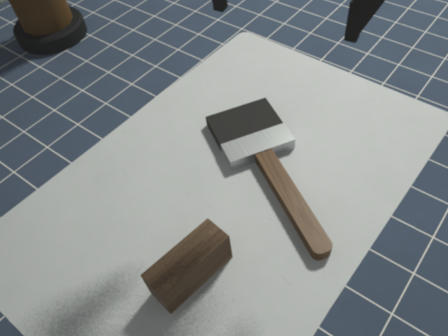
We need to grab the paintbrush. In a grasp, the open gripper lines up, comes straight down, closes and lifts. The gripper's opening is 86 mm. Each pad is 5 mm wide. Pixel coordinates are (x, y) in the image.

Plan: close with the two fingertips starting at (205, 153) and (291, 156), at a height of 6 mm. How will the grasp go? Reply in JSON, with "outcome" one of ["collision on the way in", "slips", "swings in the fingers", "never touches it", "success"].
{"outcome": "success"}
